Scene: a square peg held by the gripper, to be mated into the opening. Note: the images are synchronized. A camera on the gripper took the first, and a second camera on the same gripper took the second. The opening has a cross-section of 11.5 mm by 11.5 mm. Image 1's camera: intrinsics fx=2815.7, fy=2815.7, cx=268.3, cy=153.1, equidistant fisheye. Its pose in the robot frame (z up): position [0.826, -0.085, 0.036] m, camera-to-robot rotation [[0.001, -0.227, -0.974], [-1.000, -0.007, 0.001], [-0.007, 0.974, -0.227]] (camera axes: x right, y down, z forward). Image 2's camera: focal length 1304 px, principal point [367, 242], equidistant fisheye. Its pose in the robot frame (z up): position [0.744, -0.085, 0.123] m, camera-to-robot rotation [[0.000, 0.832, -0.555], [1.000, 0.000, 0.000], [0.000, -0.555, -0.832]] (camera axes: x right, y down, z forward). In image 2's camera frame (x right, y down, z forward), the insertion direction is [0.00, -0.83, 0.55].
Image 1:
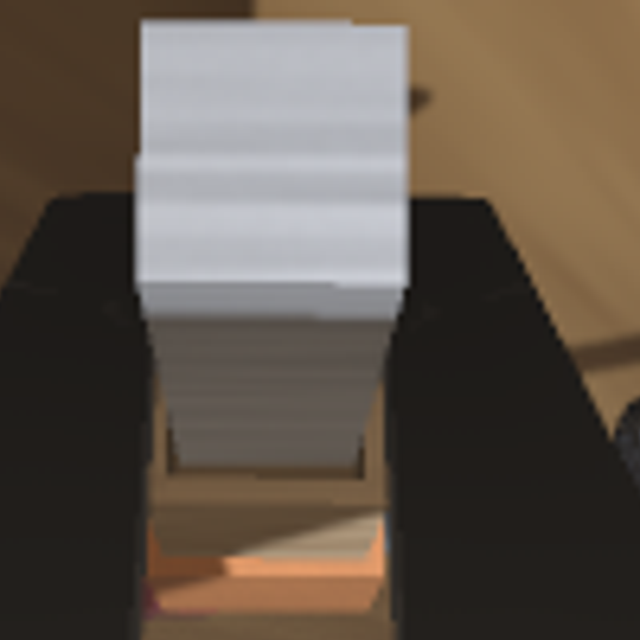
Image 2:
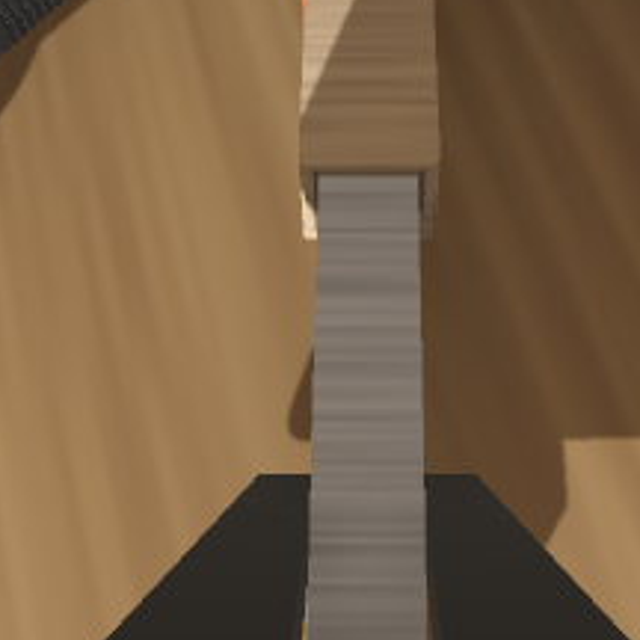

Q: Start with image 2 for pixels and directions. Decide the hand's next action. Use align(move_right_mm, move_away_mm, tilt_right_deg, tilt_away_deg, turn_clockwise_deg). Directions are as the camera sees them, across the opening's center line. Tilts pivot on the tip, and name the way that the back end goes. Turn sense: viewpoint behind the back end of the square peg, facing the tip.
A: align(0.1, -0.1, 0, 0, 0)

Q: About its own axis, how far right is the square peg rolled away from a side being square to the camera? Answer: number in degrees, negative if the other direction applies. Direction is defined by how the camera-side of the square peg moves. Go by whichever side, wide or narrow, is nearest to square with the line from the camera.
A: 0

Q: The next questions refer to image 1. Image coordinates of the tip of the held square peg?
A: [267, 376]

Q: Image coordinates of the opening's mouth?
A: [265, 379]

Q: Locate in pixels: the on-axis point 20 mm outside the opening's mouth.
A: [265, 321]

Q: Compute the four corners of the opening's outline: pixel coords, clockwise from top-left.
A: [167, 281], [365, 282], [365, 479], [164, 477]

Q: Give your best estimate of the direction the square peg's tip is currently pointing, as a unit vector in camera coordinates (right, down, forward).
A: [0.00, 0.23, 0.97]

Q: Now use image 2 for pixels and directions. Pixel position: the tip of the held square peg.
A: [368, 204]

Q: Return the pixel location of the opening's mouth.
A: [369, 202]

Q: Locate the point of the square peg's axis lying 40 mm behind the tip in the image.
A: [367, 569]

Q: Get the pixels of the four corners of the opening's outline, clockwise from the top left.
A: [312, 170], [426, 170], [422, 233], [316, 233]

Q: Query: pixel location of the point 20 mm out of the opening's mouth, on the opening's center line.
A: [369, 371]

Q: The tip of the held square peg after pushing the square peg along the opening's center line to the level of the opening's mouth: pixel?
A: [368, 203]

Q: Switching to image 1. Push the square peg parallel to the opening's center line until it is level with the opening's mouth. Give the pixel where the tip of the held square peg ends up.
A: [267, 377]
